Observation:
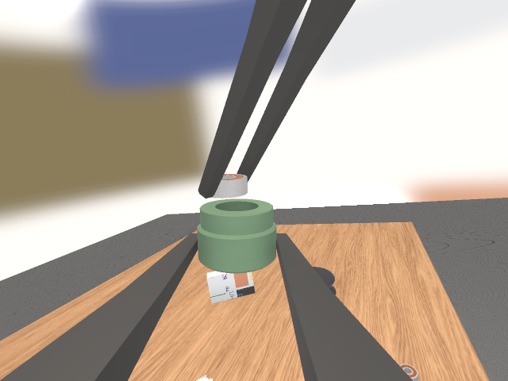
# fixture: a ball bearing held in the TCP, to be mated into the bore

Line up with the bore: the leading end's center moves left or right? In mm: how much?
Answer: 5 mm right

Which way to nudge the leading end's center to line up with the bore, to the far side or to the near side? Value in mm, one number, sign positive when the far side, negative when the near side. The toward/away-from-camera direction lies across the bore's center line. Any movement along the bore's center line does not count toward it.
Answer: 2

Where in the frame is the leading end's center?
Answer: [225, 192]

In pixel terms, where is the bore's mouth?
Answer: [237, 205]

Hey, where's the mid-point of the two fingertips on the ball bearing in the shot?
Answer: [223, 190]

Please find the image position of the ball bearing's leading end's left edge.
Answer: [203, 193]

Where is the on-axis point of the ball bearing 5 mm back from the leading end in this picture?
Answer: [225, 181]

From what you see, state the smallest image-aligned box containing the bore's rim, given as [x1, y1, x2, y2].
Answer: [215, 201, 258, 211]

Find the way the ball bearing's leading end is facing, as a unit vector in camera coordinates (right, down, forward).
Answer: [0.02, 0.98, 0.21]

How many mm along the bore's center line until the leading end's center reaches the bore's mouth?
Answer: 6 mm

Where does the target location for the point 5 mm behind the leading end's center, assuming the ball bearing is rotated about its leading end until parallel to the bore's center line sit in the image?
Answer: [225, 181]

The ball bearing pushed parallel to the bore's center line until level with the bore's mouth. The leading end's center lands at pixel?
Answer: [226, 206]

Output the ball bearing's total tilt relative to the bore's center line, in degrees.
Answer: 3
